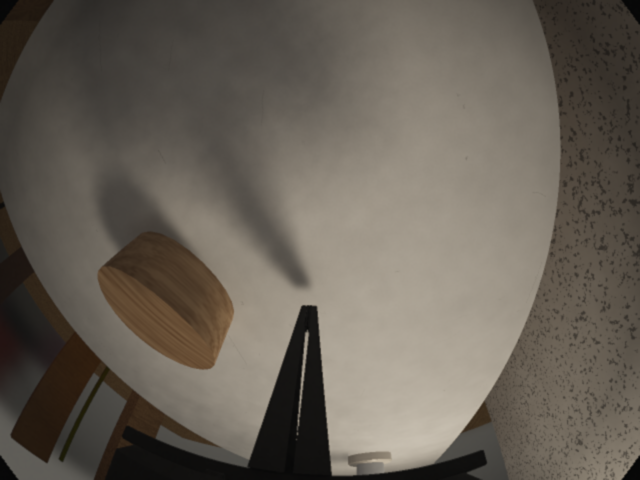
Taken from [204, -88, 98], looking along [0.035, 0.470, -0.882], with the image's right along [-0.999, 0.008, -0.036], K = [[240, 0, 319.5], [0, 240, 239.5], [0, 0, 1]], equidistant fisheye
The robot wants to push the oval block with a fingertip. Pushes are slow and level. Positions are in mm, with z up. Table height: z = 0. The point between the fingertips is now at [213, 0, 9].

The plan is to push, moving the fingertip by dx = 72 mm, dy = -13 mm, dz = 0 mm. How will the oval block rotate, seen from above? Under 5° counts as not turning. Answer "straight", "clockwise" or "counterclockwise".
counterclockwise
